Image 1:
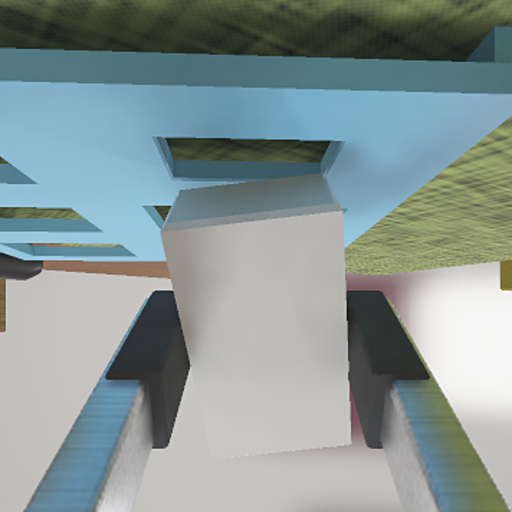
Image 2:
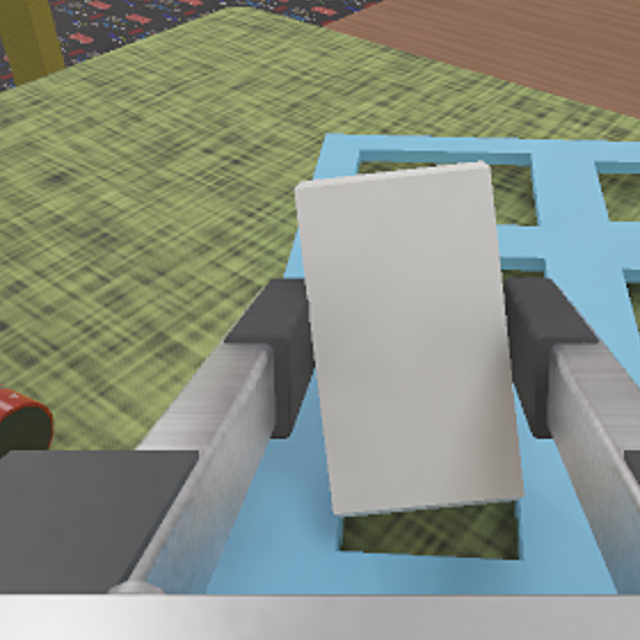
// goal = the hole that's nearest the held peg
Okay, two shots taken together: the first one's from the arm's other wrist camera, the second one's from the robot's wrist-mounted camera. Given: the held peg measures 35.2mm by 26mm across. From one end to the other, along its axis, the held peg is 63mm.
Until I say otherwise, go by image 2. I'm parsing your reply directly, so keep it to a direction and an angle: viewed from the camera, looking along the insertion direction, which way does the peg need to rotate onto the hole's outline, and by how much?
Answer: clockwise 3°

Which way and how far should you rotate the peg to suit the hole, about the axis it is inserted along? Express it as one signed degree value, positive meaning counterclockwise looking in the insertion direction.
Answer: -3°

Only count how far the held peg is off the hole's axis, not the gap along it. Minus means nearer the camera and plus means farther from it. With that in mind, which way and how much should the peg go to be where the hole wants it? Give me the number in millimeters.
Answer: +3.1 mm

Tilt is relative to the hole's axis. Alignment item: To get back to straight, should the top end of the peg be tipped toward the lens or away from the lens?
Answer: The top end should be tipped 31° toward the lens.

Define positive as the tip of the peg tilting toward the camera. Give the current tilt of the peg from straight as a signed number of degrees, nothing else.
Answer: 31

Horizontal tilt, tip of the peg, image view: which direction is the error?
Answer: Right

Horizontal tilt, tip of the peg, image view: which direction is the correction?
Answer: Left
